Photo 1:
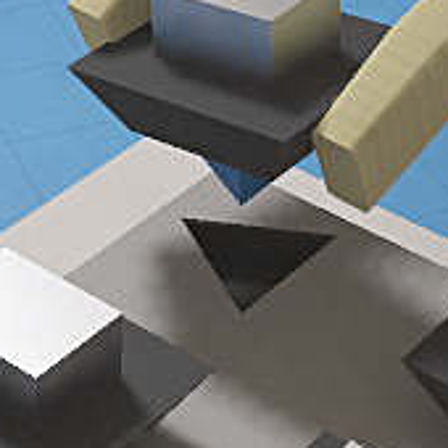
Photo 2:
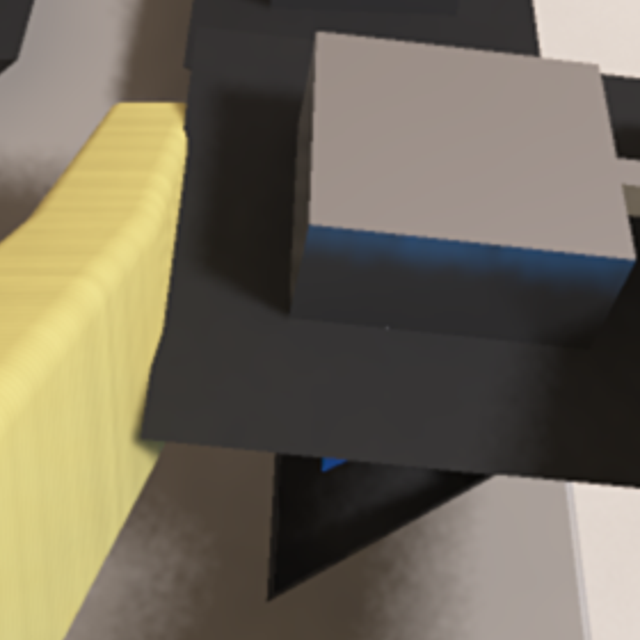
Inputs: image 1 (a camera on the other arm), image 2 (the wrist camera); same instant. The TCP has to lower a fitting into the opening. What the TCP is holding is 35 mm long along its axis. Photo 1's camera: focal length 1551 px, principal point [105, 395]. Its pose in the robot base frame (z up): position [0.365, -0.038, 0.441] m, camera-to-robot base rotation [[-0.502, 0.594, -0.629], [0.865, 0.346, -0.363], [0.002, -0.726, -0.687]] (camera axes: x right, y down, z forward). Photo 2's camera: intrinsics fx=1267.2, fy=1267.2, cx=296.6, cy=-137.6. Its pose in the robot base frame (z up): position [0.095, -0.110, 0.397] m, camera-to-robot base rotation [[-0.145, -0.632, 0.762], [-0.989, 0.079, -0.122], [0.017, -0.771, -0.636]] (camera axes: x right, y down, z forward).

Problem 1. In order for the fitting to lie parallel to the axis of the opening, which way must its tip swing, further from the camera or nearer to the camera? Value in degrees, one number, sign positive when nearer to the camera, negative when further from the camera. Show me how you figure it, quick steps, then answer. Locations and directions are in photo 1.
If it were straight, the fitting would be seen about 55° from end-on
It's seen about 59° from end-on
Its tail end leans 59 - 55 = 4° further from the camera, so its tip points nearer to the camera
So: -4

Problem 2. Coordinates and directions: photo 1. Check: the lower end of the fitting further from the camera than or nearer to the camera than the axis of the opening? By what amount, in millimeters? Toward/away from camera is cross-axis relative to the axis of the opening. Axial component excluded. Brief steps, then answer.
Photo 1: tip at [249, 167], opening at [253, 254]
Photo 2: tip at [389, 366], opening at [356, 454]
Let g be the gap along the axis, d the offset away from photo 1's camera, and s the offset to the right in photo 1
s ≈ -2.0 mm
In photo 1 it looks 15.1 mm out along the axis: 0.79 g + 0.62 d = 15.1
In photo 2 it looks 8.0 mm out along the axis: 0.43 g - 0.7 d - 0.57 s = 8.0
Solving: g = 18.1 mm, d = 1.3 mm
So: 1.3 mm further

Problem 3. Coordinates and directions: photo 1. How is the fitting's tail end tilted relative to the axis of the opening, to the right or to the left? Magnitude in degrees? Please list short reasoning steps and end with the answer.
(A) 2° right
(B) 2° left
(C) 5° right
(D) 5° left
Tip at [249, 167]
30 mm back along its center line: [245, 10]
If it were straight, that would be at [261, 16]
The difference has a component of 16.6 px to the left
At about 6.12 px/mm, that's 16.6 / 6.12 = 2.7 mm
Its tail end leans asin(2.7 / 30) = 5° that way, so its tip points to the right
So: D

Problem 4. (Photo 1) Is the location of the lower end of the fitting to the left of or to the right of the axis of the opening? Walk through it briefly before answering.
Tip at [249, 167], opening at [253, 254]
Gap along the axis ≈ 18.1 mm
Pushed straight in, it lands at [242, 249]
Its miss has a component of 10.6 px to the left
Scale that way ≈ 5.44 px/mm
Offset = 10.6 / 5.44 = 1.9 mm
So: left
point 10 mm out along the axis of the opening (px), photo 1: [256, 210]
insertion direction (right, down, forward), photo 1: [0.00, 0.73, 0.69]
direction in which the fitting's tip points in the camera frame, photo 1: [0.08, 0.77, 0.63]
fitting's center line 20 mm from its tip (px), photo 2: [428, 248]
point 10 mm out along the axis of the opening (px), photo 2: [361, 407]
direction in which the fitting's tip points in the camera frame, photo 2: [-0.12, 0.76, 0.63]
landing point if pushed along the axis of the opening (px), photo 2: [378, 455]
